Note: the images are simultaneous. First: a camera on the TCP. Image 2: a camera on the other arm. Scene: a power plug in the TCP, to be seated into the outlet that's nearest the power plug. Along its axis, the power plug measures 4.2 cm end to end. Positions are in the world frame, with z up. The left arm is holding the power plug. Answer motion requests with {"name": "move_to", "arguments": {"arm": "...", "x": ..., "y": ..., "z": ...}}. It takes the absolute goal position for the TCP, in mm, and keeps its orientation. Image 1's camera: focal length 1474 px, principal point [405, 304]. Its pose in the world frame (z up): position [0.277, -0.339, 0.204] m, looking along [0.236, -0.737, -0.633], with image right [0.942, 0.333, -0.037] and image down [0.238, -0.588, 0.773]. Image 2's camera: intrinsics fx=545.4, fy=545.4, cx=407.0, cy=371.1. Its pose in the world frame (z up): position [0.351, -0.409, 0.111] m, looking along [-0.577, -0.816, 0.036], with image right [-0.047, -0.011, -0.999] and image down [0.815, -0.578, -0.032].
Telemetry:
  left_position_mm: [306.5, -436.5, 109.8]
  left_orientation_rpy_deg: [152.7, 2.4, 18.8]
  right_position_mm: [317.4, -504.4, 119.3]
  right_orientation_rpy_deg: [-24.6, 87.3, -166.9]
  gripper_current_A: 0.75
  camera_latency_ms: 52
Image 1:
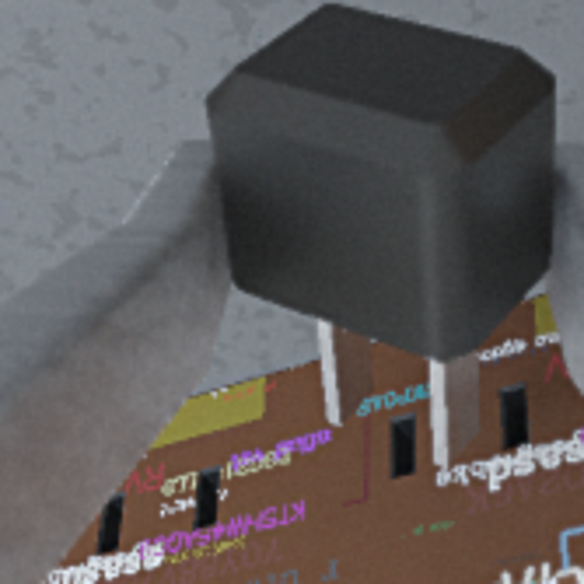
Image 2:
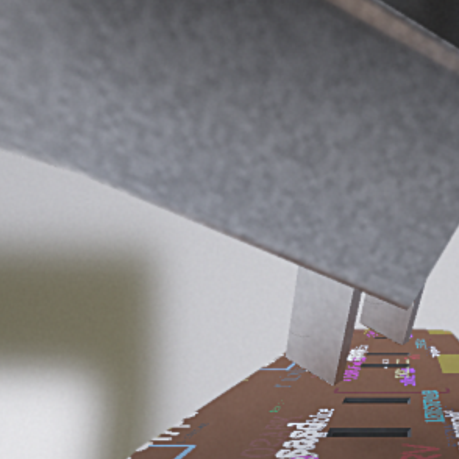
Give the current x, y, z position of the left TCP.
[306.5, -436.5, 109.8]
